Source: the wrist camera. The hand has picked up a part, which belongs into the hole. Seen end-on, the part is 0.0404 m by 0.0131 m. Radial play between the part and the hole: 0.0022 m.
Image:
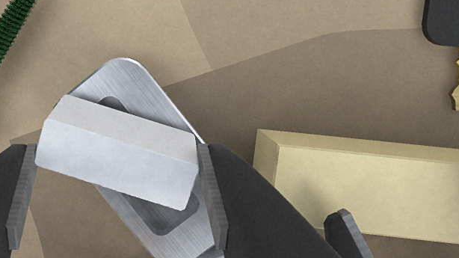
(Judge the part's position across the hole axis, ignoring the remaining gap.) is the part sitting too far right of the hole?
no

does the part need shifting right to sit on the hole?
yes

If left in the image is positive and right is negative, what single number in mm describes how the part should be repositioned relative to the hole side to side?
-3.5 mm

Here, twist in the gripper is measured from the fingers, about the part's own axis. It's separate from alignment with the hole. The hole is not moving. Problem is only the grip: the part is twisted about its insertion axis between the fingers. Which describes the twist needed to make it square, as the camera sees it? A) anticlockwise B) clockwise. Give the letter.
A

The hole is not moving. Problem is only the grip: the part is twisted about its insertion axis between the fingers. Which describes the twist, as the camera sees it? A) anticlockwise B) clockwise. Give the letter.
B

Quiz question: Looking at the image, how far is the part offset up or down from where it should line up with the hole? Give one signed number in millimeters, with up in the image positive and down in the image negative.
+10.6 mm

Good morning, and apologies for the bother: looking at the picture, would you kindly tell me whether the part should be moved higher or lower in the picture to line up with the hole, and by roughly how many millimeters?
Lower, by 10.6 mm

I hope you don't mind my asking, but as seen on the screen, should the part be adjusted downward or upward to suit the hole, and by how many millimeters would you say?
Downward, 10.6 mm

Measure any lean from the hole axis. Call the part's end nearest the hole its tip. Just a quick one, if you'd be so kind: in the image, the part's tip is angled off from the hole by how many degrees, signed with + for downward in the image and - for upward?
-9°

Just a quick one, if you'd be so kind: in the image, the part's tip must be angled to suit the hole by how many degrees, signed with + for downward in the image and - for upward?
+9°

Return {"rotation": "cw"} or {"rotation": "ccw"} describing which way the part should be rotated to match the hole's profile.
{"rotation": "cw"}

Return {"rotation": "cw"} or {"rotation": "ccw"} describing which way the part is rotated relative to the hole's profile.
{"rotation": "ccw"}

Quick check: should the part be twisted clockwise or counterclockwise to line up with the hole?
clockwise
